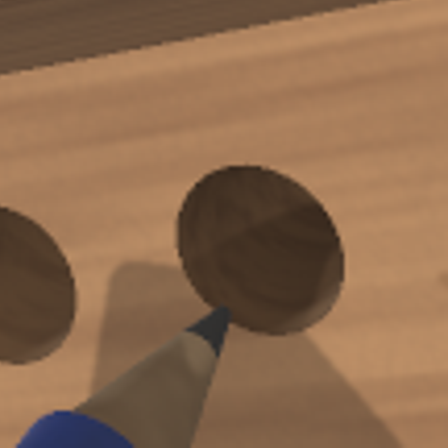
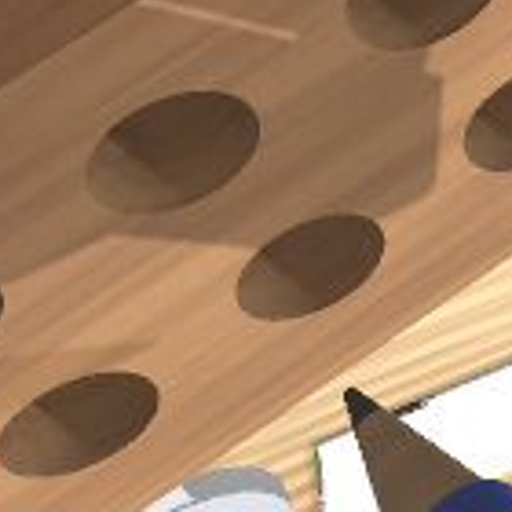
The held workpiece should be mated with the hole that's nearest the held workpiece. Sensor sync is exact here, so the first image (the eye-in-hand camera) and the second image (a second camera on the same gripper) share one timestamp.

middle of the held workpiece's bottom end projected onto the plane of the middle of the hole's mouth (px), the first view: (267, 248)
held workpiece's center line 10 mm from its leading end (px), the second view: (413, 482)
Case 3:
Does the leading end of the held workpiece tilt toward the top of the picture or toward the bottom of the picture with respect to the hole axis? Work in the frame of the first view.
up
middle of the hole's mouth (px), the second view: (311, 268)
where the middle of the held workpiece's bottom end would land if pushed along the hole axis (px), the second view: (304, 272)
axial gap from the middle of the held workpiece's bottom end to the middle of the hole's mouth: 10.7 mm
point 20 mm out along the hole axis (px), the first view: (171, 378)
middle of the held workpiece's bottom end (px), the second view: (349, 392)
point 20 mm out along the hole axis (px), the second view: (401, 504)
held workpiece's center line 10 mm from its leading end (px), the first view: (151, 414)
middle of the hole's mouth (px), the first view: (258, 249)
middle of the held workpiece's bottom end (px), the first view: (224, 312)
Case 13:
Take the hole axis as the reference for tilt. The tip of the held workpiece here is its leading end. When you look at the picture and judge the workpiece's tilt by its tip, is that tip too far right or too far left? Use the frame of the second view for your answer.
The tip is too far left.
